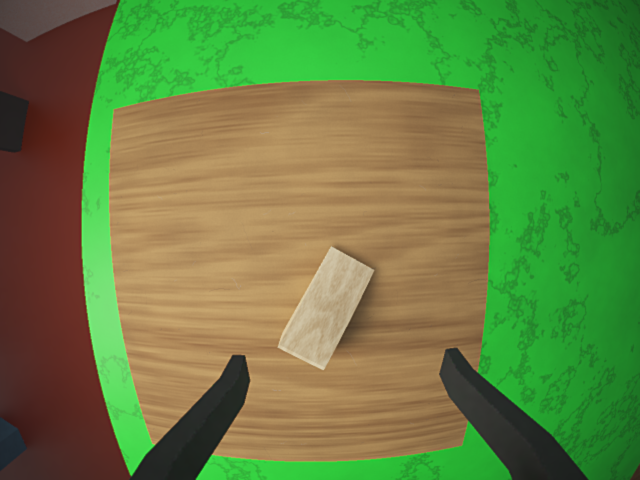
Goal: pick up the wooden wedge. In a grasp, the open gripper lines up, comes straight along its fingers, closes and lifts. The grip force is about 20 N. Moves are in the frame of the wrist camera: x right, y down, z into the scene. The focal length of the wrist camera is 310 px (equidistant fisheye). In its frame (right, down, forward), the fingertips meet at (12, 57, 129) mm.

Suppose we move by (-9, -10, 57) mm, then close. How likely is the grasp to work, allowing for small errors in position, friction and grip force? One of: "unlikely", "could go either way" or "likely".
likely

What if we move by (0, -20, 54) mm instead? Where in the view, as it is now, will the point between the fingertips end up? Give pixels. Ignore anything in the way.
(340, 302)

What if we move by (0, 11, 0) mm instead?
(346, 391)

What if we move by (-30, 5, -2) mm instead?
(279, 381)

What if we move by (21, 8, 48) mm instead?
(374, 348)

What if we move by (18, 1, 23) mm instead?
(378, 352)

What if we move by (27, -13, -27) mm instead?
(428, 362)

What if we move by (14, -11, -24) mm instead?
(390, 366)
